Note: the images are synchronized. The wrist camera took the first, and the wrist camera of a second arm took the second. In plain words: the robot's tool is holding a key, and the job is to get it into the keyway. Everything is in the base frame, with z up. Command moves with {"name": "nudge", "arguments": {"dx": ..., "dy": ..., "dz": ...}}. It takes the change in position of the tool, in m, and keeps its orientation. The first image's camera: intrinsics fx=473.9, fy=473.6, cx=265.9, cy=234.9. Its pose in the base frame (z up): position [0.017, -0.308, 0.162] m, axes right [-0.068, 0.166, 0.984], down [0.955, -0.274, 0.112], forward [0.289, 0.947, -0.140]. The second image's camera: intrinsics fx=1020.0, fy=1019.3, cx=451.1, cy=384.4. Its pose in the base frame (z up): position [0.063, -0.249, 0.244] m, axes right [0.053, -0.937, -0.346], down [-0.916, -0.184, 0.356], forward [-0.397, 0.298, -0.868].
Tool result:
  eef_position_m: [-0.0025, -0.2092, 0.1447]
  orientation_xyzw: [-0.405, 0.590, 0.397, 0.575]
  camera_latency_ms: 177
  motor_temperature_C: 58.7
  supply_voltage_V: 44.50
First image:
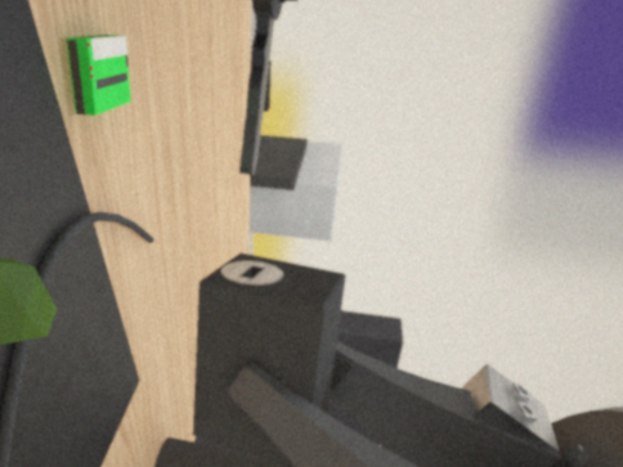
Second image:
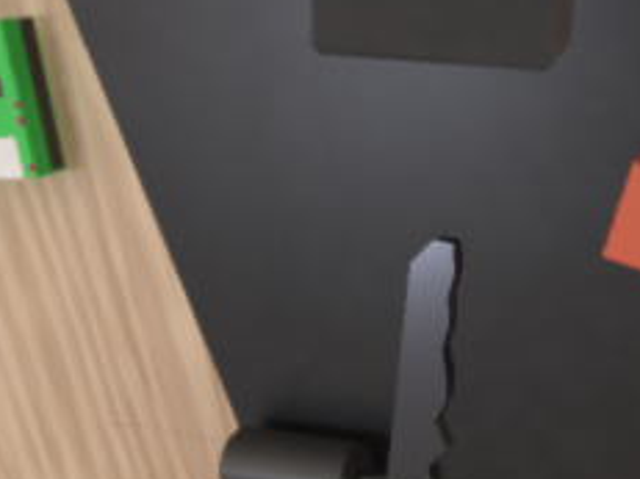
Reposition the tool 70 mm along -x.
{"name": "nudge", "arguments": {"dx": -0.0700, "dy": 0.0000, "dz": 0.0000}}
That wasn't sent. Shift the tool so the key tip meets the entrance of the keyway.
{"name": "nudge", "arguments": {"dx": 0.0202, "dy": -0.0025, "dz": 0.0029}}
